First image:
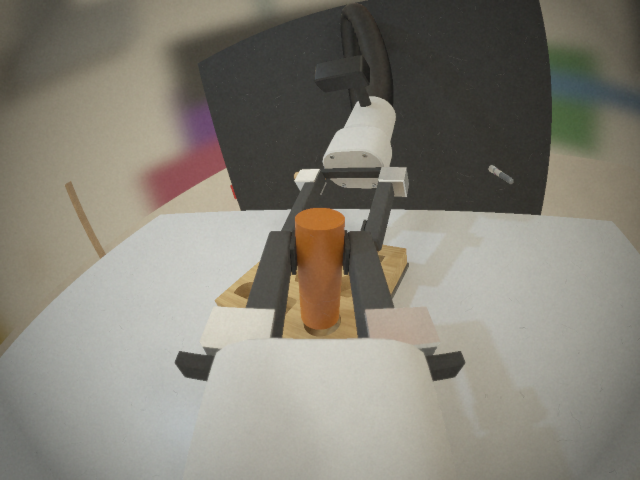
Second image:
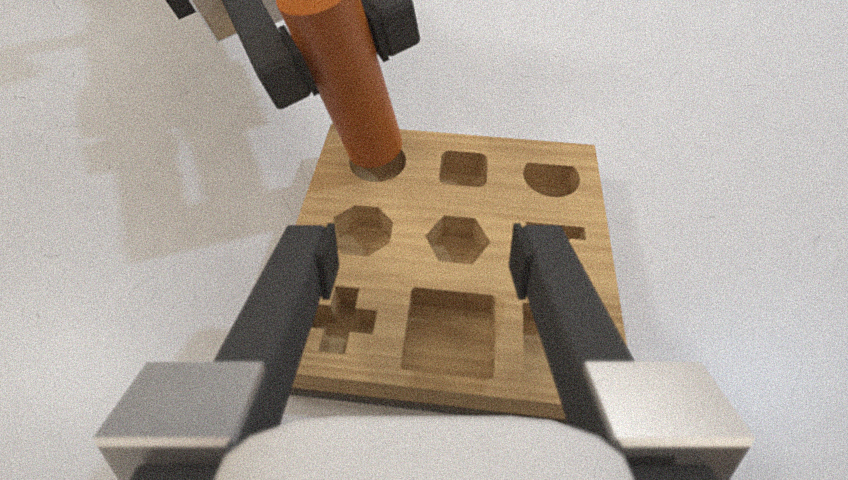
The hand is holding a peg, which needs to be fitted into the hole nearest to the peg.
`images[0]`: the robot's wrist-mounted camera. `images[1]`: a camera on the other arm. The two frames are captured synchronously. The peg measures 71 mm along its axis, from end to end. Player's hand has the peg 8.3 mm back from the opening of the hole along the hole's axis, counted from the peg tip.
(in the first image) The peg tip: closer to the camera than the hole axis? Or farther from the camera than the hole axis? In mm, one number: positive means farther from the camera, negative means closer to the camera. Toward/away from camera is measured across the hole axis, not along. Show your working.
The first image: leading end at [320, 315], hole at [322, 321]
The second image: leading end at [374, 145], hole at [377, 161]
Let g be the gap along the axis, d the offset away from the first image's camera, and s the offset to the right in the first image
s ≈ -0.2 mm
In the first image it looks 4.5 mm out along the axis: 0.67 g + 0.74 d = 4.5
In the second image it looks 6.8 mm out along the axis: 0.71 g - 0.6 d - 0.36 s = 6.8
Solving: g = 8.3 mm, d = -1.4 mm
Answer: -1.4
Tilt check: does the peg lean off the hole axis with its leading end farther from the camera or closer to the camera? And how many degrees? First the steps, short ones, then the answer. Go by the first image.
Leading end at [320, 315]
50 mm back along its center line: [320, 252]
If it were straight, that would be at [302, 253]
The difference has a component of 2.2 px closer to the camera
At about 1.0 px/mm, that's 2.2 / 1.0 = 2.2 mm
Its tail end leans asin(2.2 / 50) = 3° that way, so its leading end points farther from the camera
Answer: farther, 3°
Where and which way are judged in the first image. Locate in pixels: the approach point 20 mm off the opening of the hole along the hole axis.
[316, 301]
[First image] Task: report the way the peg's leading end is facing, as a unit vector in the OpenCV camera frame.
[0.00, 0.86, 0.52]
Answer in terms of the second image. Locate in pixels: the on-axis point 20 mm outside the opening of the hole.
[373, 126]
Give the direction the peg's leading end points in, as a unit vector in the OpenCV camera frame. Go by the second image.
[0.17, 0.49, 0.85]
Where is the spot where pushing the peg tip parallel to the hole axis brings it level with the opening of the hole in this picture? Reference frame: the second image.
[376, 159]
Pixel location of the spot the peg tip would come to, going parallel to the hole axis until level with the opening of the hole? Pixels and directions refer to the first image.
[322, 323]
